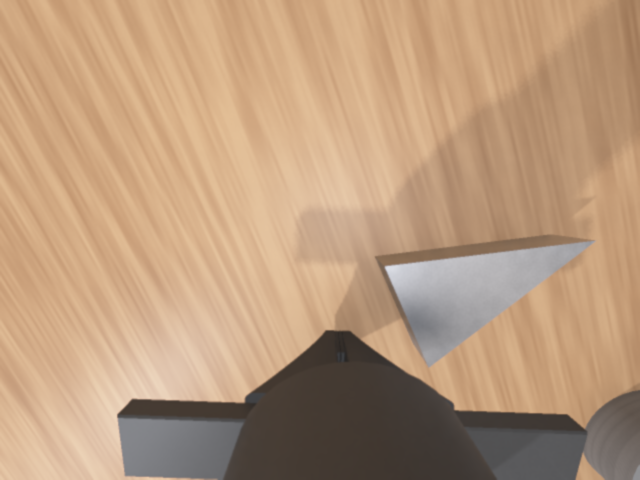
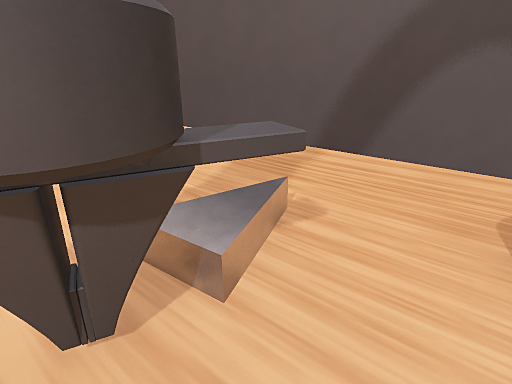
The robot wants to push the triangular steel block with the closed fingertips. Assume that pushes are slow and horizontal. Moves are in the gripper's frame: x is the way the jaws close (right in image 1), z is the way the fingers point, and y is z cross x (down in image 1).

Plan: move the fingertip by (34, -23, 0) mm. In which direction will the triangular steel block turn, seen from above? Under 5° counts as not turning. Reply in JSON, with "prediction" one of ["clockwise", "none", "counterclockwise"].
{"prediction": "none"}
